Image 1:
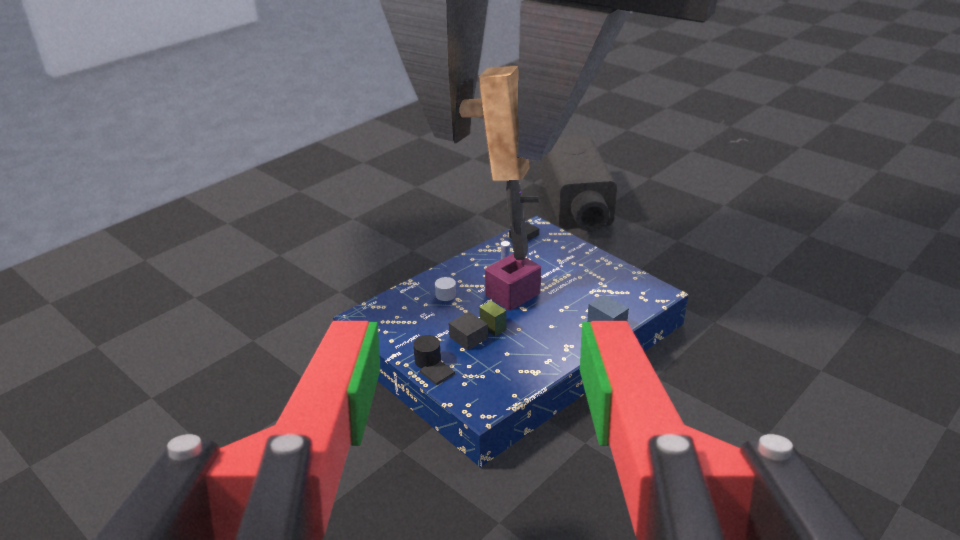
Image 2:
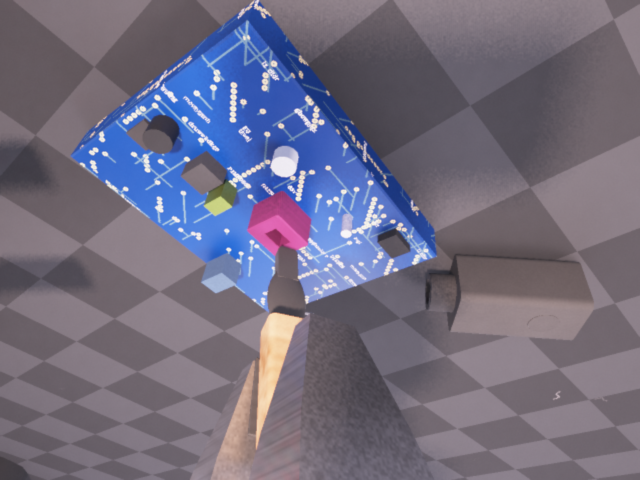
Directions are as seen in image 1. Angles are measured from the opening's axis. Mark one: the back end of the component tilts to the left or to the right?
left
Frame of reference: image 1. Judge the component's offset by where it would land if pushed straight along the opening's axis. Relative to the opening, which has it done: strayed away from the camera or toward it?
away
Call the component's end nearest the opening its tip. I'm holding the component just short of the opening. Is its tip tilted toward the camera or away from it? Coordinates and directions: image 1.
Toward the camera.
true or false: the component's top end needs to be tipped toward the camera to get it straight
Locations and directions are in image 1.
true
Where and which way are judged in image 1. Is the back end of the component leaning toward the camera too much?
No
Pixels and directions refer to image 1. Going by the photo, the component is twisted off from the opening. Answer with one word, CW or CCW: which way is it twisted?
CCW
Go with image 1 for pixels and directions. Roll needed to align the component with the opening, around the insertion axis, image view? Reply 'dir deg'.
cw 33
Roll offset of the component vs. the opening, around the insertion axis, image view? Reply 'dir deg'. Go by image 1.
ccw 33
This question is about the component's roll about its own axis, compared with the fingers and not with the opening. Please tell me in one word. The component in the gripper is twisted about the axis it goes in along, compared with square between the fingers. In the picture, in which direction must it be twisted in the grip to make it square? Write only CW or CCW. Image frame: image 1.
CW
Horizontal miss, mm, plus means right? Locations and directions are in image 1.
3 mm
